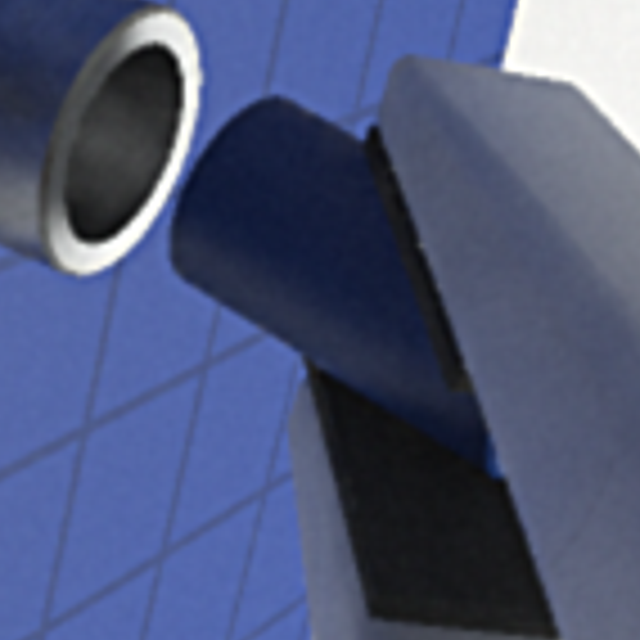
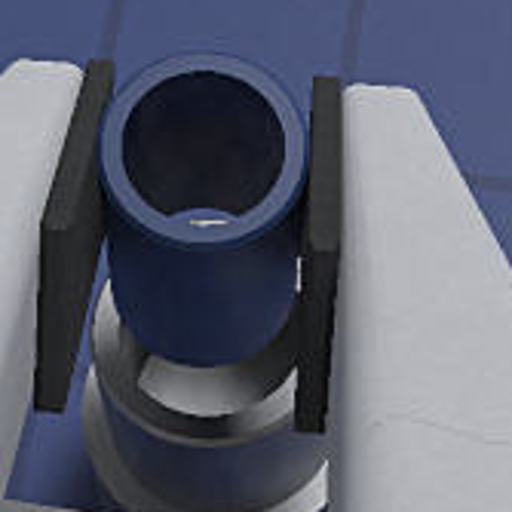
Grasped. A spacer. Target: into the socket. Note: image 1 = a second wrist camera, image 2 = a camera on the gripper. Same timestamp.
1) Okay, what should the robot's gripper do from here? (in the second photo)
Tilt the spacer's rear end 3 degrees to the left and 8 degrees further from the camera, pivoting on its leading end. Then slide it straight in.
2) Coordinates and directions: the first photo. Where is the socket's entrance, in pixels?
(126, 144)
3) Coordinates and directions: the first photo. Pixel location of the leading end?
(238, 191)
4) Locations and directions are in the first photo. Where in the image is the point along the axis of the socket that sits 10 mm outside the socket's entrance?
(264, 200)
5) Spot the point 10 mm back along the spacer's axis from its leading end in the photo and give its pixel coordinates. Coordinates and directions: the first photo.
(368, 268)
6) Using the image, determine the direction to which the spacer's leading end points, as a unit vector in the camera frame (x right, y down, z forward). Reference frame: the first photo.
[-0.69, -0.47, 0.55]
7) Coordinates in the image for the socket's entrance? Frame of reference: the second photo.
(212, 326)
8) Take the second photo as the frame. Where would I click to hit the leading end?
(203, 276)
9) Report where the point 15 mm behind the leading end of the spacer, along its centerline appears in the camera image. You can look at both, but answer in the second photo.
(203, 198)
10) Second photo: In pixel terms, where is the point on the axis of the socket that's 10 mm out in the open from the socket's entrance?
(201, 262)
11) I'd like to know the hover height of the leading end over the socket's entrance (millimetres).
8.3
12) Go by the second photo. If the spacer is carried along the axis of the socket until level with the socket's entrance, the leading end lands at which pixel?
(211, 329)
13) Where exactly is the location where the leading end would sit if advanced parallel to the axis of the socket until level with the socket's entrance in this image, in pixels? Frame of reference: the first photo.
(124, 145)
